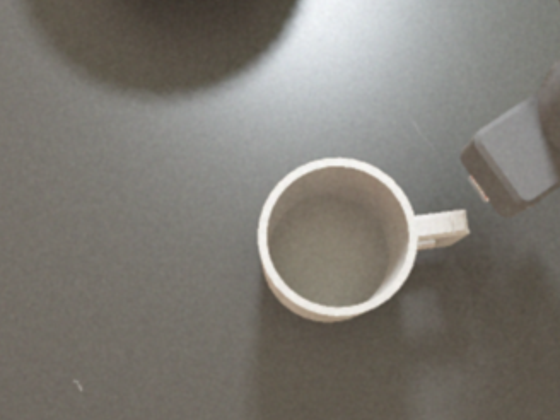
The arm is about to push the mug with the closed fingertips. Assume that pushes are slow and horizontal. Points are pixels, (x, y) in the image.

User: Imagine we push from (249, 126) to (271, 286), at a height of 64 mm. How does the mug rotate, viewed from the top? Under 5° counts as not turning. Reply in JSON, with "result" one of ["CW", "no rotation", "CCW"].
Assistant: {"result": "CCW"}
